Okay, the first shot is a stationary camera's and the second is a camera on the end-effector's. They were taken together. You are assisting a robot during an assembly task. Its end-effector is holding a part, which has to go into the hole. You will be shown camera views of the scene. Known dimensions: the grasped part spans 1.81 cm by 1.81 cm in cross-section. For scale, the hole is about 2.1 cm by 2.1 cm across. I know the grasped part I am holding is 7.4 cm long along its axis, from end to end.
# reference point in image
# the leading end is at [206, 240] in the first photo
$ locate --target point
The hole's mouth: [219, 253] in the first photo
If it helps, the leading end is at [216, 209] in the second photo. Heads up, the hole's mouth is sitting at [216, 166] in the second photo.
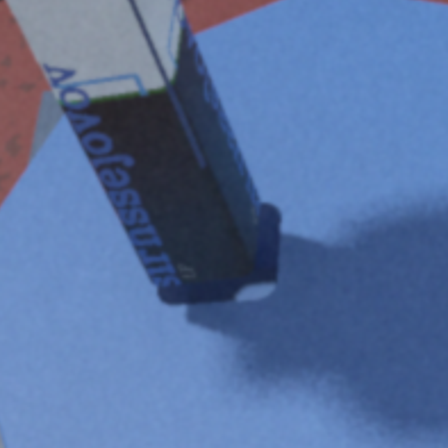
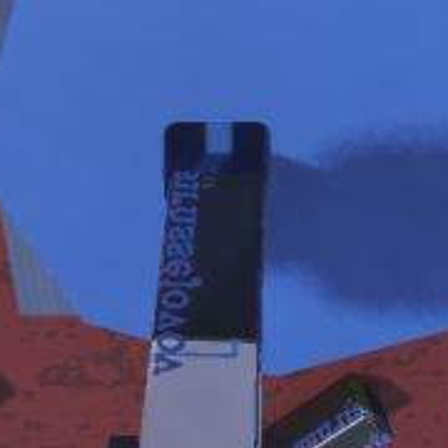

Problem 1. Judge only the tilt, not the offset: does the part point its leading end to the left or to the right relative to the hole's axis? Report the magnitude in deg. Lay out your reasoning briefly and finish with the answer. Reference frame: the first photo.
Leading end at [206, 240]
50 mm back along its center line: [108, 25]
If it were straight, that would be at [124, 27]
The difference has a component of 14.5 px to the left
At about 6.93 px/mm, that's 14.5 / 6.93 = 2.1 mm
Its rear end leans asin(2.1 / 50) = 2° that way, so its leading end points to the right
Answer: 2° right
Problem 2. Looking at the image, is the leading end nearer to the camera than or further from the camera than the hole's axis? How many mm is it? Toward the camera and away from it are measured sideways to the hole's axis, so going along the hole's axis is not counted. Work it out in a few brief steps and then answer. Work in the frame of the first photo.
The first photo: leading end at [206, 240], hole at [219, 253]
The second photo: leading end at [216, 209], hole at [216, 166]
Let g be the gap along the axis, d the offset away from the first photo's camera, and s the offset to the right in the first photo
s ≈ -1.4 mm
In the first photo it looks 2.7 mm out along the axis: 0.65 g + 0.76 d = 2.7
In the second photo it looks 8.2 mm out along the axis: 0.6 g - 0.75 d - 0.26 s = 8.2
Solving: g = 8.5 mm, d = -3.7 mm
Answer: 3.7 mm nearer
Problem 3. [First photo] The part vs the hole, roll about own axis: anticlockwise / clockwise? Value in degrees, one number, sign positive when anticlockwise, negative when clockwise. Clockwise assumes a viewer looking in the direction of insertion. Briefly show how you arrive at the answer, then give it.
Across its leading end, its midline runs from [157, 246] to [256, 234]
Matched to the hole, that would run from [157, 246] to [256, 234]
So it's rolled about 0°
Answer: 0
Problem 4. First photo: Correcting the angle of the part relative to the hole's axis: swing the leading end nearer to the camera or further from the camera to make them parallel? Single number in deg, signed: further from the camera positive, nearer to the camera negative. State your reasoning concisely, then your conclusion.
If it were straight, the part would be seen about 41° from end-on
It's seen about 43° from end-on
Its rear end leans 43 - 41 = 2° further from the camera, so its leading end points nearer to the camera
Answer: 2
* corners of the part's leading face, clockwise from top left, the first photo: [162, 207], [259, 195], [252, 275], [151, 287]
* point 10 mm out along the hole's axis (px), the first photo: [206, 216]
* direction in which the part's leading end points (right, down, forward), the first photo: [0.27, 0.65, 0.71]
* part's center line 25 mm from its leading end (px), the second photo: [211, 297]
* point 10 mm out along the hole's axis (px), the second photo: [216, 198]
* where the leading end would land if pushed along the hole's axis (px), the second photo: [216, 182]
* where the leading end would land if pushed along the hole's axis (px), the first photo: [218, 271]
